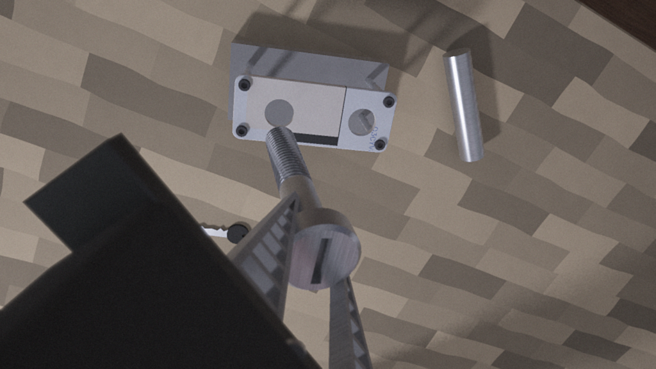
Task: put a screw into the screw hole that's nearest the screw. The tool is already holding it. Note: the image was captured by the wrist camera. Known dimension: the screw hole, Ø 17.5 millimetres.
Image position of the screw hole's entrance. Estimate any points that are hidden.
(279,113)
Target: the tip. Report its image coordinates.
(279,139)
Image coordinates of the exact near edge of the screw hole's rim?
(278,99)
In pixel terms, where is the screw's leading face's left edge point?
(266,140)
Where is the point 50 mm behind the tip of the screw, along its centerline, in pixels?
(296,188)
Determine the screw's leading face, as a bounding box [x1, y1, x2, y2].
[266, 126, 293, 151]
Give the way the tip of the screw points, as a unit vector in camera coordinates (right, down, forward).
[-0.24, -0.52, 0.82]
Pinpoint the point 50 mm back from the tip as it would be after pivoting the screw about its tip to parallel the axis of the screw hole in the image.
(281,178)
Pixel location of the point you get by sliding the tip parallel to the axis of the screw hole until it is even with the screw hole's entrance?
(279,122)
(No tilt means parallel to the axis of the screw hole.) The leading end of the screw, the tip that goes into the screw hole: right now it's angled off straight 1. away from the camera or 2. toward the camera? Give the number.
2
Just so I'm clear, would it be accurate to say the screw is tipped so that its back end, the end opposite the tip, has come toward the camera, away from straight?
No
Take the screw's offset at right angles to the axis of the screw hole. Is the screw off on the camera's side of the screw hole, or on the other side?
the other side
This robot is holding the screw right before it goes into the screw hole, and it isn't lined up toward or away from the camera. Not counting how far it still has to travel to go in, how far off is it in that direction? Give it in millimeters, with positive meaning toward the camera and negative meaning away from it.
-5.4 mm
